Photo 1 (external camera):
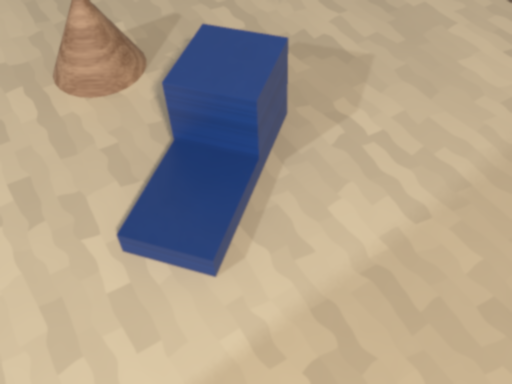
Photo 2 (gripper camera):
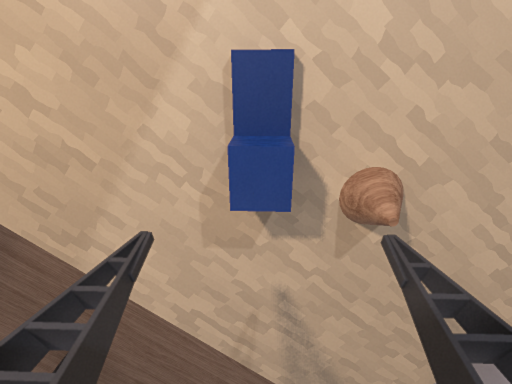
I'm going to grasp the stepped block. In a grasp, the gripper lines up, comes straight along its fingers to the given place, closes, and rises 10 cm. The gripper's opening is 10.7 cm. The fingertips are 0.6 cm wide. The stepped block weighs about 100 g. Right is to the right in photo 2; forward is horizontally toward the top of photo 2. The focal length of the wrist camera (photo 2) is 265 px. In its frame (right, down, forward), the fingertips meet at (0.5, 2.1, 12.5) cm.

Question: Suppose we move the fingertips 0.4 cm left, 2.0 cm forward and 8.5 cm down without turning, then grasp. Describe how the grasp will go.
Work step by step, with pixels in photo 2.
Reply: Open fingertips: (189, 150) and (335, 151)
Their height above the table: 1.8 cm
Way in: clear.
The fingers overlap it by 2.9 cm from their tips.
Width at the pads: 4.1 cm
Once gripped, the pads press on it head-on.
Weight: about 100 g
Center of mass: (261, 151)
The pads can hold that.
Answer: It's held firmly, and lifts cleanly.

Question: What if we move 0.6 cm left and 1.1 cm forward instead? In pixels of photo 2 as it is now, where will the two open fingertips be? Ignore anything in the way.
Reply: (137, 214) and (373, 216)

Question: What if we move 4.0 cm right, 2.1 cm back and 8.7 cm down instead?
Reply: (249, 201) and (384, 202)
